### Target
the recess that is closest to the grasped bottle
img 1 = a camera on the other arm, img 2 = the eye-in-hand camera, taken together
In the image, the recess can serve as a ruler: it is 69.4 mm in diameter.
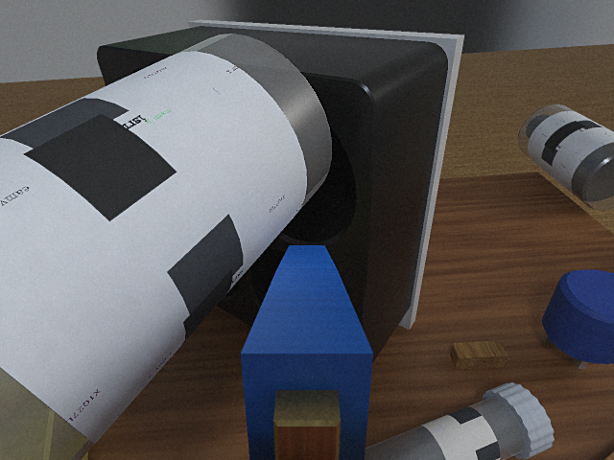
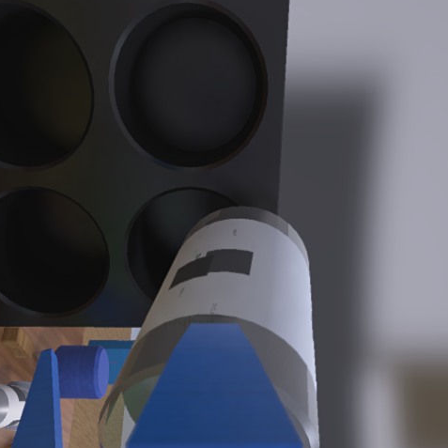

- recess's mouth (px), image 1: (283, 176)
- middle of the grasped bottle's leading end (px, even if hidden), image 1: (256, 126)
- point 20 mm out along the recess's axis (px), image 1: (251, 196)
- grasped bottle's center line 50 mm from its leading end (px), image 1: (157, 203)
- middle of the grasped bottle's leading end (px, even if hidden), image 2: (243, 267)
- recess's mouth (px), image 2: (191, 257)
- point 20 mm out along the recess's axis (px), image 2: (189, 270)
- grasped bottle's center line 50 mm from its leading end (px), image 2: (232, 318)
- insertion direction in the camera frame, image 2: [0.02, -0.43, 0.90]
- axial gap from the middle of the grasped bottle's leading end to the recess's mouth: 13 mm
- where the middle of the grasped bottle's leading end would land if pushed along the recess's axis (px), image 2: (242, 258)
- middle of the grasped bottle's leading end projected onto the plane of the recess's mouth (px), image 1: (279, 115)

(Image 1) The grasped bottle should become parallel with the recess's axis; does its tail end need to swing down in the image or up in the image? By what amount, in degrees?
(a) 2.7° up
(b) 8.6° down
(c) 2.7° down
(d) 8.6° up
d

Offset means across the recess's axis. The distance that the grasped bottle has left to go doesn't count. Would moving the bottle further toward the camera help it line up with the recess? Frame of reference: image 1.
No

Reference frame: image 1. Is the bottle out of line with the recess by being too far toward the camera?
Yes

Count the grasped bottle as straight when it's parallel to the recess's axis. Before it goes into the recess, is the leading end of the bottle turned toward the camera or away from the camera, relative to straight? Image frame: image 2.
toward

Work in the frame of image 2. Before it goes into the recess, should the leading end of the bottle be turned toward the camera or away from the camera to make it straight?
away

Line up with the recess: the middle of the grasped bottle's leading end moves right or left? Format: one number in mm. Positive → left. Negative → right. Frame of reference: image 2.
+27

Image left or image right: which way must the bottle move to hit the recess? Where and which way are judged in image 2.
Image left
